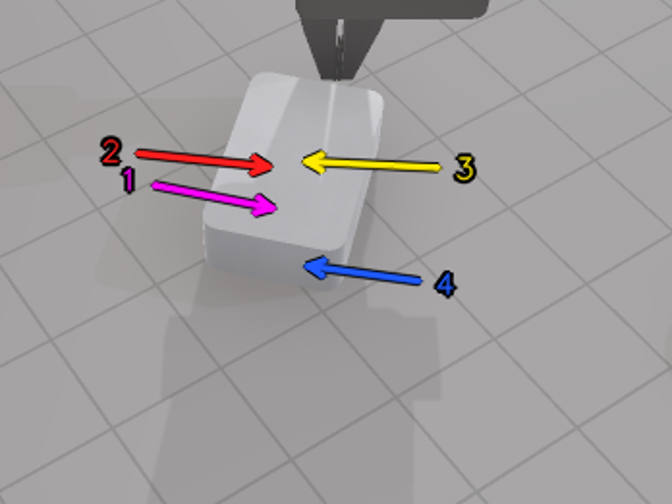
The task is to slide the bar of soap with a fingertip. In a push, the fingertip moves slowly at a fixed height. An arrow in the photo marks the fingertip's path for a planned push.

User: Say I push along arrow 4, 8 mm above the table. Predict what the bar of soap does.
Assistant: It slides, and turns clockwise by about 20° (seen from above).
